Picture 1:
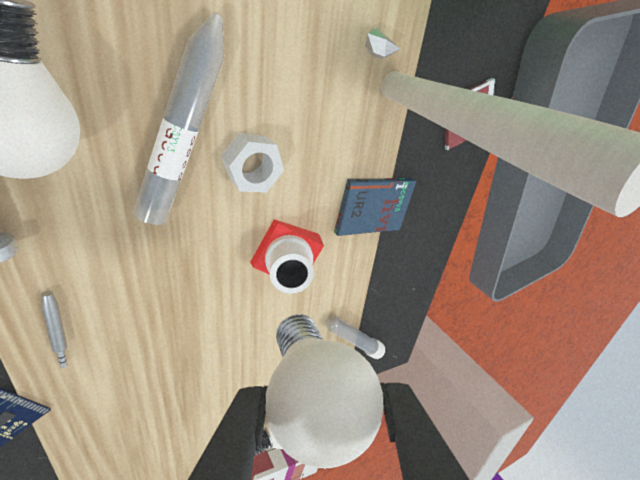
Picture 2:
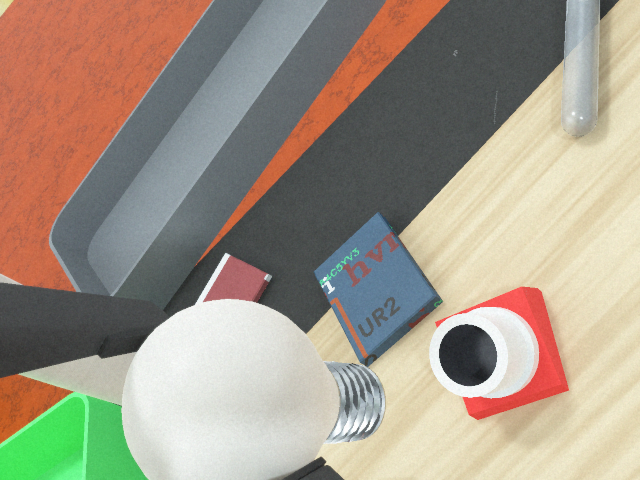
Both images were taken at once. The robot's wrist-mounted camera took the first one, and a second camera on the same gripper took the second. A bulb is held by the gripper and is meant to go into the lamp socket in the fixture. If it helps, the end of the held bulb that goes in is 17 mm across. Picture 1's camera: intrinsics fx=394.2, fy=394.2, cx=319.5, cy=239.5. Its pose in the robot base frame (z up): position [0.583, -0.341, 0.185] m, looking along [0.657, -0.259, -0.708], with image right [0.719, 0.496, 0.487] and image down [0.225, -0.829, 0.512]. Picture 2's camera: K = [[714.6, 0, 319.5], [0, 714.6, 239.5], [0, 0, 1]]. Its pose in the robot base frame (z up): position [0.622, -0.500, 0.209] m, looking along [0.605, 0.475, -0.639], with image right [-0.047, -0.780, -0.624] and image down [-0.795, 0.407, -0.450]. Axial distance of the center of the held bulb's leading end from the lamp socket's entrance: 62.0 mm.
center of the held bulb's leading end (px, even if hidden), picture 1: [295, 331]
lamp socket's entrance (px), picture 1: [292, 274]
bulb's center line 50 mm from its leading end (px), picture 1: [336, 429]
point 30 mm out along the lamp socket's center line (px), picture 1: [297, 302]
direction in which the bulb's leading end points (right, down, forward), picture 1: [-0.29, -0.37, 0.88]
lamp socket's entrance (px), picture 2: [467, 355]
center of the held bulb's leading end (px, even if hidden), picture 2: [356, 401]
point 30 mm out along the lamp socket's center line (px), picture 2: [423, 360]
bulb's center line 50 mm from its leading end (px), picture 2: [177, 402]
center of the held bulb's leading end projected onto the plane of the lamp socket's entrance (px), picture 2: [464, 379]
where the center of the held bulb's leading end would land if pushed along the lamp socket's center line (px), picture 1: [285, 264]

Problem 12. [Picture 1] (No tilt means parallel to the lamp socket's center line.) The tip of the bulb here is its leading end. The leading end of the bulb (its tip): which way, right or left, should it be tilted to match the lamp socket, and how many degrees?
Right, 8°

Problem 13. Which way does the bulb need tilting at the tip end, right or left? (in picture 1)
Right

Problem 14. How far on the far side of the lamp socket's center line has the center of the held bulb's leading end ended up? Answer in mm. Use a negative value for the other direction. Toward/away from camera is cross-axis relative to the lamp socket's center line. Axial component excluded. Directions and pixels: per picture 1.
-6.6

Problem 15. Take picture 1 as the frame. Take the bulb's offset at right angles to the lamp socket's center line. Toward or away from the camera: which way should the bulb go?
Away from the camera

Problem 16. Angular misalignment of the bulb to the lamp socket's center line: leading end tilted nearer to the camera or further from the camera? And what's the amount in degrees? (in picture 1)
nearer, 1 deg

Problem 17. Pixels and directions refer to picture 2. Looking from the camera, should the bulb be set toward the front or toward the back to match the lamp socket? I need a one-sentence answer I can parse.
It should be set toward the front.
